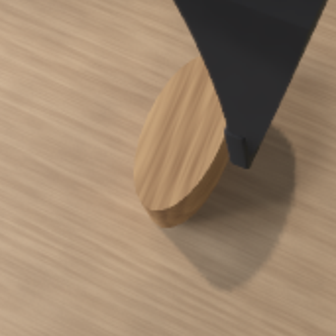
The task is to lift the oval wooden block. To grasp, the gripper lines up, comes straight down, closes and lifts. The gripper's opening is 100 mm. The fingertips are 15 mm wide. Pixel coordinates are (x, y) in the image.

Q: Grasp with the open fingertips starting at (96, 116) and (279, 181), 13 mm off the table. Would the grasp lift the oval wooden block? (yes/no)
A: yes
